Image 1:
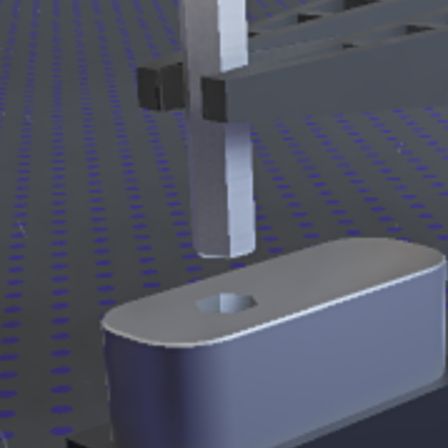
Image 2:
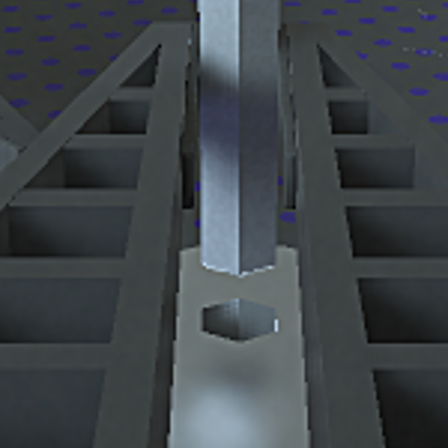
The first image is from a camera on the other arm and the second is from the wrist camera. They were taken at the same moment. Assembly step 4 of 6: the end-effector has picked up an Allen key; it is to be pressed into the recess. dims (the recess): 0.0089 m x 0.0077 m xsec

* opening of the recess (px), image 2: [239, 319]
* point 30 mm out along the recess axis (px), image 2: [239, 42]
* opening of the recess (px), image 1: [226, 303]
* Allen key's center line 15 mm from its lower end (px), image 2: [239, 120]
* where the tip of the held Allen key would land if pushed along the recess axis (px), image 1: [226, 303]
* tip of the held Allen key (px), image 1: [224, 251]

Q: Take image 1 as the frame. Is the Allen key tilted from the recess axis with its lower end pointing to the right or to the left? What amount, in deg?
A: 0°
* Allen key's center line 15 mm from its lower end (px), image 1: [218, 133]
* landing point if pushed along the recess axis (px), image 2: [239, 320]
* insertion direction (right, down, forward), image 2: [0.00, 0.93, 0.36]
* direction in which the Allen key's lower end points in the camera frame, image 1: [0.04, 0.90, 0.44]
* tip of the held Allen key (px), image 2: [239, 258]
